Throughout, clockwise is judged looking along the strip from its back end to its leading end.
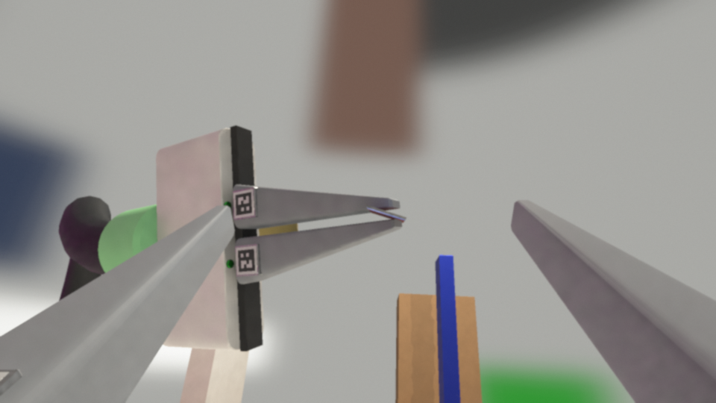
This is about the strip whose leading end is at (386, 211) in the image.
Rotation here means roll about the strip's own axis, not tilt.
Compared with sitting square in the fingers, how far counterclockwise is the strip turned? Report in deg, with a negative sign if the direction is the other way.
23.3
